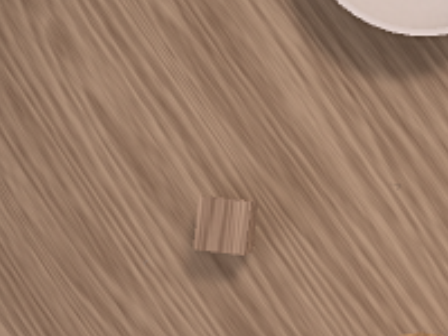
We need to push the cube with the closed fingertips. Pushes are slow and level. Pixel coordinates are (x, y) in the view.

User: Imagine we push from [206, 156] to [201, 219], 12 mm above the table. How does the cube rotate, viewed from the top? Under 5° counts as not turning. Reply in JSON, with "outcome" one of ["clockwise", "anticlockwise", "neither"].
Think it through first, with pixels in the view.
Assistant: In the view, it goes mostly down.
The center of mass is at [226, 224].
The push's line passes left of the center of mass.
Pushing down, left of the center of mass, turns it counterclockwise.
Answer: {"outcome": "anticlockwise"}
